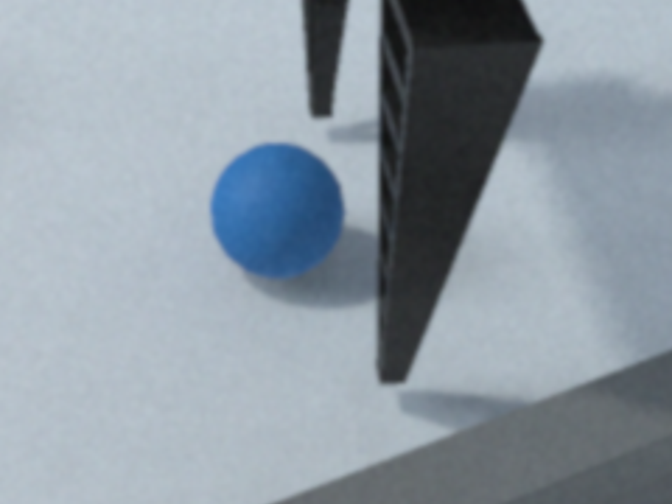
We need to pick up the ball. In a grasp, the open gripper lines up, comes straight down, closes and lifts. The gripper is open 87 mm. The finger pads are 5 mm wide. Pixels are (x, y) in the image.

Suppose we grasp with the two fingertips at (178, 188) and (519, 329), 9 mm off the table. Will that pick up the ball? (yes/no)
yes
